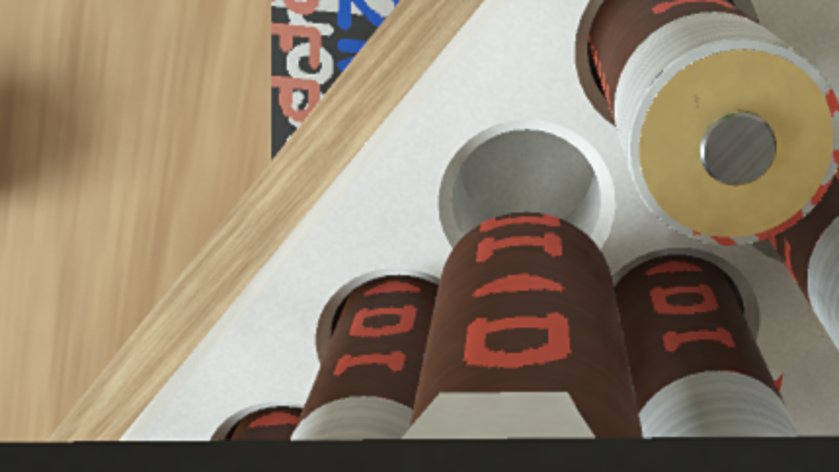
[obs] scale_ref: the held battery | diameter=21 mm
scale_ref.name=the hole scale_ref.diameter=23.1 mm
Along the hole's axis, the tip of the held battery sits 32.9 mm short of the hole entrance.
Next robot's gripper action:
It's lined up and straight, so slide it straight in.
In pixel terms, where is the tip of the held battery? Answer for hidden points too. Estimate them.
(526, 292)
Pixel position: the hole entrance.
(526, 205)
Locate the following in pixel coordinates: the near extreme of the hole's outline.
(527, 132)
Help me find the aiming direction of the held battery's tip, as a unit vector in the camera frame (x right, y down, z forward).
[-0.02, -0.35, 0.94]
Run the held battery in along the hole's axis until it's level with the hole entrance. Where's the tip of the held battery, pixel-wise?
(526, 201)
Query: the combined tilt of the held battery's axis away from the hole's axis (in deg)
0°
